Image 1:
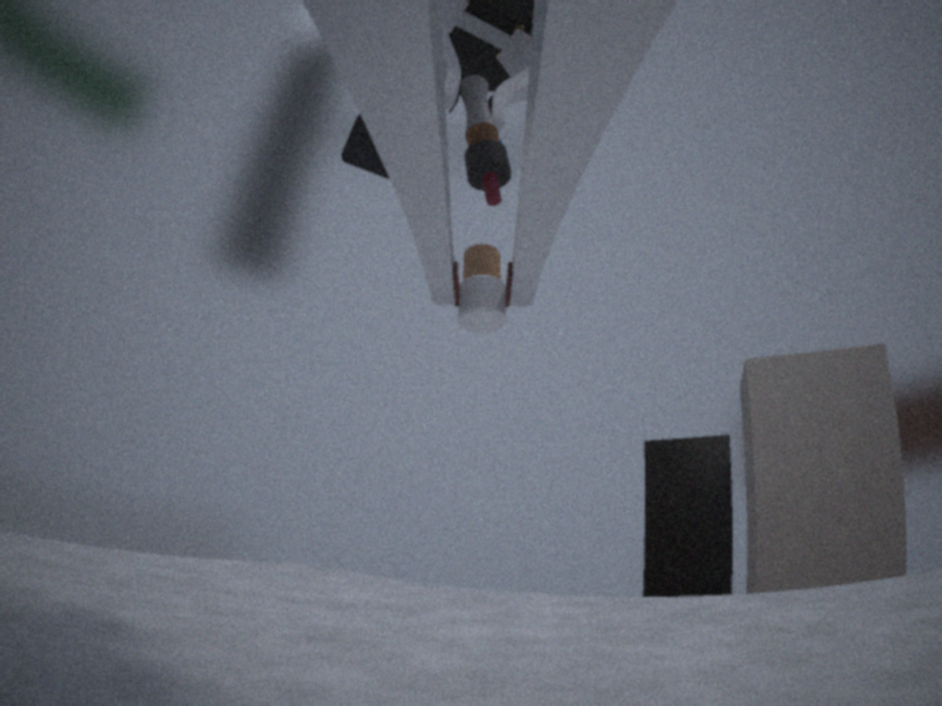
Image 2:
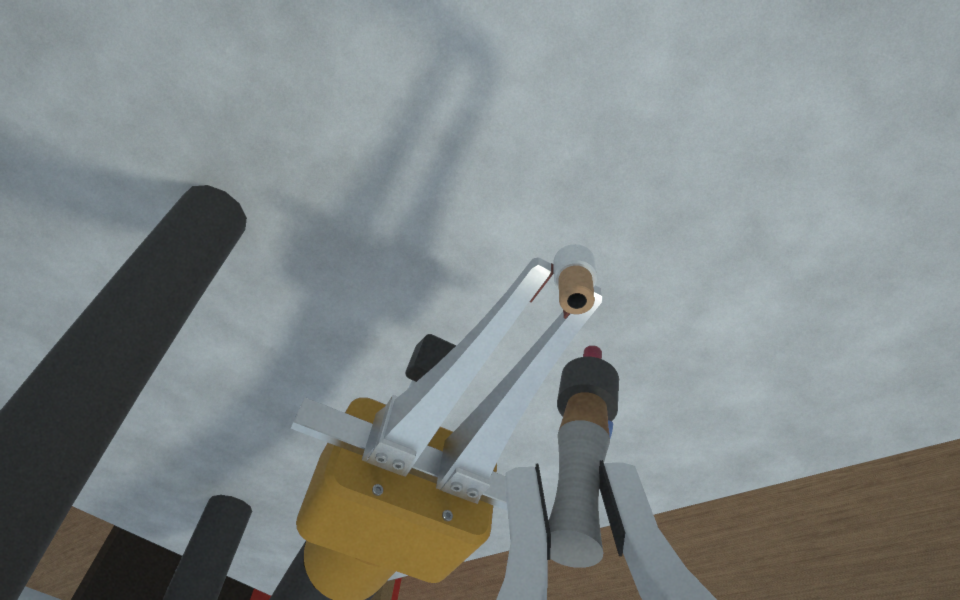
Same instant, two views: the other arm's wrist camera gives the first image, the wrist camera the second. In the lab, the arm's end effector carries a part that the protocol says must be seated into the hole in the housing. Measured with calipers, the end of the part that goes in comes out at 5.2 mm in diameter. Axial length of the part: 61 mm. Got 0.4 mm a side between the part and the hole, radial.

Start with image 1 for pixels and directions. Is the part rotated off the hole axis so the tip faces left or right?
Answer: right
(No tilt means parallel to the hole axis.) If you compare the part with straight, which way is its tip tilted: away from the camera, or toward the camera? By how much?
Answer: Away from the camera, 4 degrees
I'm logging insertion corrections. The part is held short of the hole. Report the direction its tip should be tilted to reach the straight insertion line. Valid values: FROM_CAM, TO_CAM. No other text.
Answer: TO_CAM
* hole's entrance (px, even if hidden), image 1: [481, 254]
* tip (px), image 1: [494, 201]
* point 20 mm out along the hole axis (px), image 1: [481, 205]
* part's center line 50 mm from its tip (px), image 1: [476, 104]
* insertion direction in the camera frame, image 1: [0.00, 0.88, -0.47]
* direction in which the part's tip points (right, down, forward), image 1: [0.12, 0.90, -0.41]
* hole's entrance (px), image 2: [577, 300]
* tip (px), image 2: [592, 352]
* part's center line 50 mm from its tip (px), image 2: [576, 501]
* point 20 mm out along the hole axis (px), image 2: [580, 341]
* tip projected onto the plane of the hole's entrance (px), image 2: [588, 306]
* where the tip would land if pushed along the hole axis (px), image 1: [495, 254]
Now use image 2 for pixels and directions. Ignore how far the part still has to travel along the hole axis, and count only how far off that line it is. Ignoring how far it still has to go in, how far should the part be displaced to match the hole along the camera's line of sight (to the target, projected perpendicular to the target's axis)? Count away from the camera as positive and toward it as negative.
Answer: -2.5 mm
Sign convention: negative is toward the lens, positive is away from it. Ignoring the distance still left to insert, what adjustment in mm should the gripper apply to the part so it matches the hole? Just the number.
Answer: -2.5
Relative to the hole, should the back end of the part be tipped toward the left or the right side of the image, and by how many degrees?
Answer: Toward the right side, 8 degrees
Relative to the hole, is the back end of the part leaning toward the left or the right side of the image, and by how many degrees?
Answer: Toward the left side, 8 degrees
